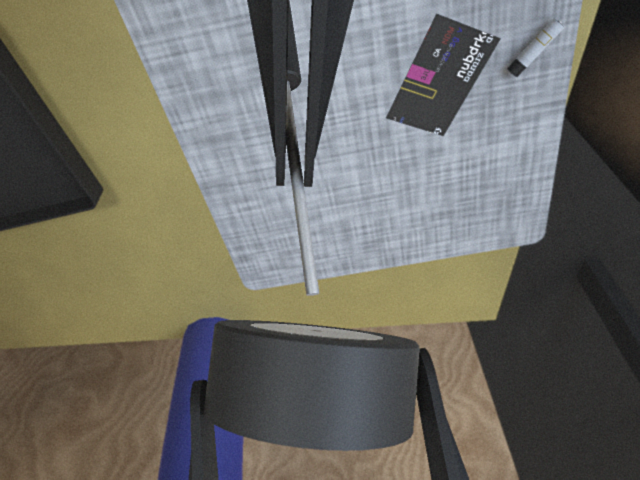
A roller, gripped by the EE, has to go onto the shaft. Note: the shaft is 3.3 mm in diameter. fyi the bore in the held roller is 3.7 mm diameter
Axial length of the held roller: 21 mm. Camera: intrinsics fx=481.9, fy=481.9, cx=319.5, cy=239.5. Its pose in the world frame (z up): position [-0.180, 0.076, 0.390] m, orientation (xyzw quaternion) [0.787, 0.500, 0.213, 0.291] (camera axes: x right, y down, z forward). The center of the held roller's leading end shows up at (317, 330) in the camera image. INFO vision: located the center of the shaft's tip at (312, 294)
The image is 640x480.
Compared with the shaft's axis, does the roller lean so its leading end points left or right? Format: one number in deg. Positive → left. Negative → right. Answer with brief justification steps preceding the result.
Leading end at (317, 330)
20 mm back along its center line: (308, 413)
If it were straight, that would be at (328, 415)
The difference has a component of 19.8 px left
At about 4.18 px/mm, that's 19.8 / 4.18 = 4.7 mm
Its rear end leans asin(4.7 / 20) = 14° that way, so its leading end points right
=> -14
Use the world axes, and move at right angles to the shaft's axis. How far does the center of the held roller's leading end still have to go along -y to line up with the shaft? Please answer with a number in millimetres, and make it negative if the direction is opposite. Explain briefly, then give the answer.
Move right ≈ 0.2 mm, along [0.33, 0.94, -0.07]
Move farther from the camera ≈ -1.2 mm, along [0.79, -0.32, -0.52]
y: 0.2 × 0.94 + -1.2 × -0.32 = 0.6 mm
=> -0.6
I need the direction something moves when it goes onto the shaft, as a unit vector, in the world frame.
[-0.51, 0.12, -0.85]
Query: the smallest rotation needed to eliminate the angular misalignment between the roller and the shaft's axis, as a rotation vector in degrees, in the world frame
[-14, -5, 8]
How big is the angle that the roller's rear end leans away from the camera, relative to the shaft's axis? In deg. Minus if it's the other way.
10
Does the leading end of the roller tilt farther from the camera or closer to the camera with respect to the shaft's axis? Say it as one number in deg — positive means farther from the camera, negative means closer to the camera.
-10
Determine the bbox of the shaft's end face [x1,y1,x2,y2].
[306, 292, 319, 295]
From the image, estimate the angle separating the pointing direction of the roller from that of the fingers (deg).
17
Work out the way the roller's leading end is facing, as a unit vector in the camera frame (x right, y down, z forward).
[0.10, -0.99, 0.12]
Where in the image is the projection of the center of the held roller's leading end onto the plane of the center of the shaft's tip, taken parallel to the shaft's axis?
(312, 295)
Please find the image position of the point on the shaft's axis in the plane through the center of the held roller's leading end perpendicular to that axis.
(317, 330)
